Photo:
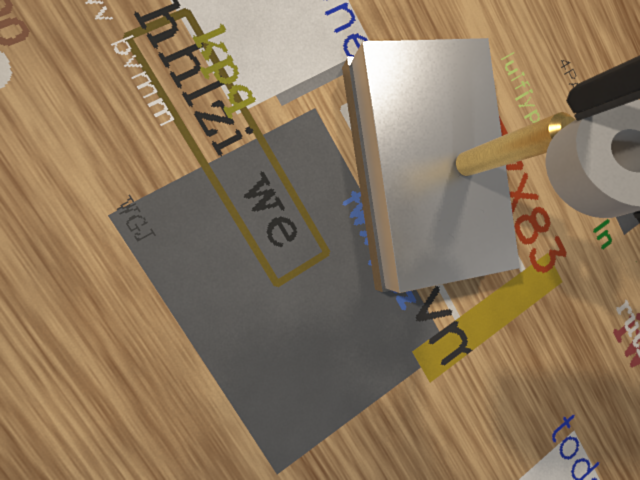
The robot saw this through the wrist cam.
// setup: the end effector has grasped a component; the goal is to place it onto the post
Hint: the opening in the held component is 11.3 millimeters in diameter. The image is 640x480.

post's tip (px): (569, 127)
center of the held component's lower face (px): (595, 168)
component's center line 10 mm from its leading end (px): (629, 152)
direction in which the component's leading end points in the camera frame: [-0.02, 0.19, 0.98]
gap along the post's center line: 0.008 m
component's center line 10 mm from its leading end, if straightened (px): (637, 159)
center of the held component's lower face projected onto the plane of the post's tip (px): (567, 174)

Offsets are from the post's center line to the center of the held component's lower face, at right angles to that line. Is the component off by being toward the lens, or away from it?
Toward the lens, 5 mm.

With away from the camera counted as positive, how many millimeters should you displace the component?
5 mm

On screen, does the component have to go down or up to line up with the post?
Up

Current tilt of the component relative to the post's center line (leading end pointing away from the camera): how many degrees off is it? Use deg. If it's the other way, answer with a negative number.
8

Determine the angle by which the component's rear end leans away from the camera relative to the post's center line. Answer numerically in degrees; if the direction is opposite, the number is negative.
-8

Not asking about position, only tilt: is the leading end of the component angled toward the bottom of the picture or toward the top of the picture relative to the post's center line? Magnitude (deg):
13° down

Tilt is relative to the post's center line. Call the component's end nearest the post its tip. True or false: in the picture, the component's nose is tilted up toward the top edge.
False
